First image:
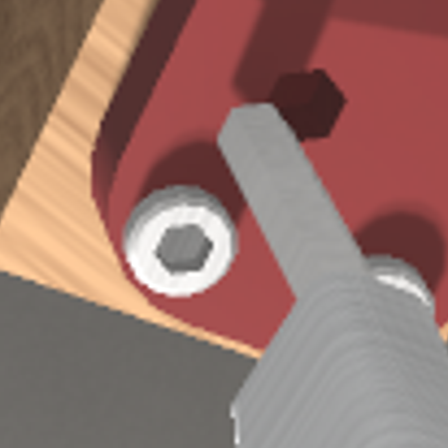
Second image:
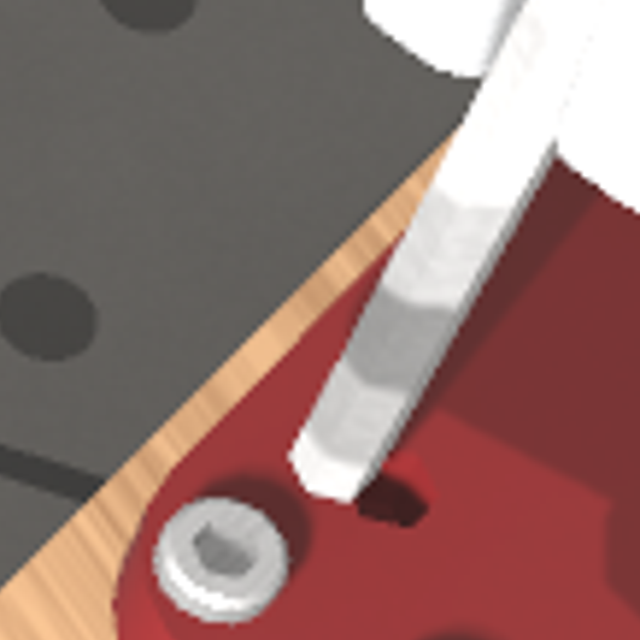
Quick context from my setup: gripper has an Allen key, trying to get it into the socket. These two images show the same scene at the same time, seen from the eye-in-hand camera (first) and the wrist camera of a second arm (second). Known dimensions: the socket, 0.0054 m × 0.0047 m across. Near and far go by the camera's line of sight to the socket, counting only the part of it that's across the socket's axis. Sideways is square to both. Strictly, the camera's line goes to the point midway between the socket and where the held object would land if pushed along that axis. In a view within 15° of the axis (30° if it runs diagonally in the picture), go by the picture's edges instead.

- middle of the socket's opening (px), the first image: [304, 106]
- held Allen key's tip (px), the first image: [252, 133]
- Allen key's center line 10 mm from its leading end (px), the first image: [288, 200]
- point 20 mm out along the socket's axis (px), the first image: [384, 242]
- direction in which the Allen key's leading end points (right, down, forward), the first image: [-0.05, -0.34, 0.94]
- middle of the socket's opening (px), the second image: [390, 486]
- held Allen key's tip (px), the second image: [331, 467]
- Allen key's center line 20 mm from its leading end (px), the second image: [438, 269]
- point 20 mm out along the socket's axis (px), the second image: [502, 290]
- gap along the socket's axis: 1.5 mm
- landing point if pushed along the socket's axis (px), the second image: [323, 481]
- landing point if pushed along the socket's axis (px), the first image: [248, 124]
